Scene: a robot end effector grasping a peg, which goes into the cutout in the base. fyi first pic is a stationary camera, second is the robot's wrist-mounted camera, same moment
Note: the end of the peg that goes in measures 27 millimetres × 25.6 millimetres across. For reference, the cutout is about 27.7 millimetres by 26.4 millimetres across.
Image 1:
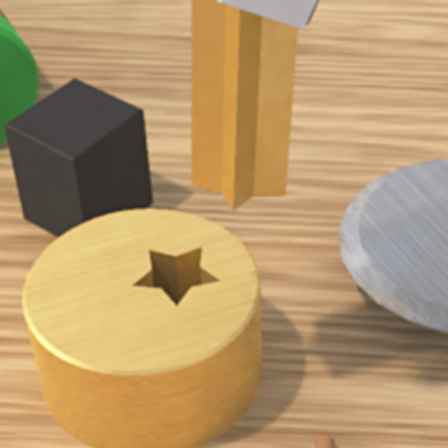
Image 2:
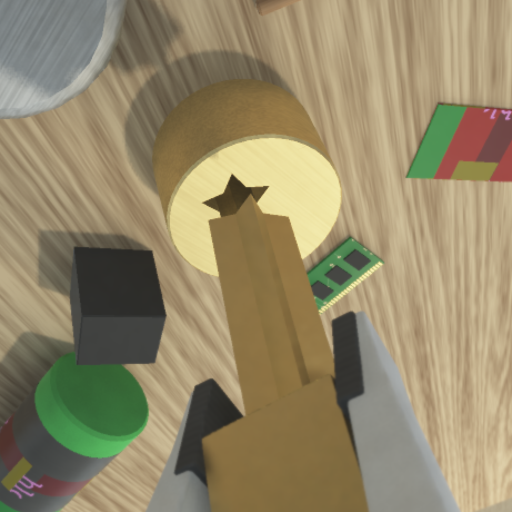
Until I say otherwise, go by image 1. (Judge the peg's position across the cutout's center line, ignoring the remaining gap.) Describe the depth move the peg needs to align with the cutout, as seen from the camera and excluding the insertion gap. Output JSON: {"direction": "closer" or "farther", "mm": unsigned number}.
{"direction": "farther", "mm": 4.9}

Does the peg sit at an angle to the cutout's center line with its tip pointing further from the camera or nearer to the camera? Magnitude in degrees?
nearer, 3 degrees

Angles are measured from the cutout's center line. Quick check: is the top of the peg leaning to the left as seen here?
No.

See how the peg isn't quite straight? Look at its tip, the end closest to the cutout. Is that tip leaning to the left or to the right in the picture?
Left

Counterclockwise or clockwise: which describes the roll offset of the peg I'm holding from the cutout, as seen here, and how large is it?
Clockwise, 11°.
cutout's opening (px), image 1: [176, 273]
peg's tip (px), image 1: [240, 184]
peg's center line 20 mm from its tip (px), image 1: [242, 124]
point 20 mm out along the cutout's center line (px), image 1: [171, 224]
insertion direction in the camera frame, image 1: [0.02, 0.68, 0.74]
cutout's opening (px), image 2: [237, 203]
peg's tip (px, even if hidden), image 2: [247, 226]
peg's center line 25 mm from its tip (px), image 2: [260, 277]
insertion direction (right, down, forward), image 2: [-0.28, -0.77, 0.57]
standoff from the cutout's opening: 37.6 mm
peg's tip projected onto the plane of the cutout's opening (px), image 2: [223, 159]
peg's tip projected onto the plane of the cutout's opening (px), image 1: [243, 280]
